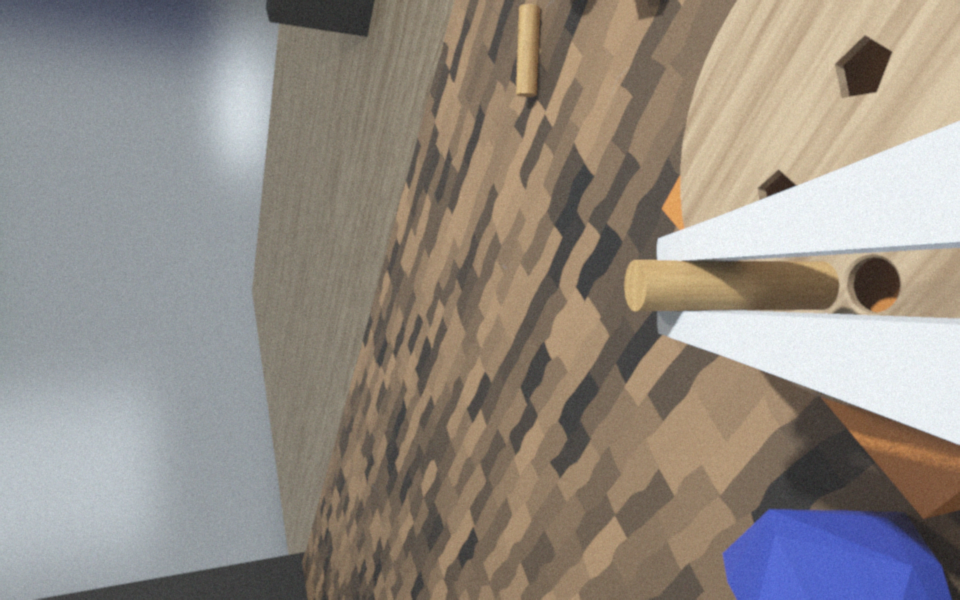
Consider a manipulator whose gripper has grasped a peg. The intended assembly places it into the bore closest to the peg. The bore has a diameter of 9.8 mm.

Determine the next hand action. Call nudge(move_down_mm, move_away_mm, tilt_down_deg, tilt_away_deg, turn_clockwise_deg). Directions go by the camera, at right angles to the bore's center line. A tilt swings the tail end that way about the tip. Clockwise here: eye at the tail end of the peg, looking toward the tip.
nudge(0.0, 0.1, 1, -14, 0)
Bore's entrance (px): [870, 285]
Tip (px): [821, 285]
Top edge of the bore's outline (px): [870, 257]
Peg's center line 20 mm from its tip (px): [712, 285]
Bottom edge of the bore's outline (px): [871, 312]
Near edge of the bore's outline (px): [898, 284]
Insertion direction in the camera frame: [0.90, -0.02, 0.43]
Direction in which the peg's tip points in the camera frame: [0.98, 0.00, 0.20]
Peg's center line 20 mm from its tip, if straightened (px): [732, 287]
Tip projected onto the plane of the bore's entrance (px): [871, 285]
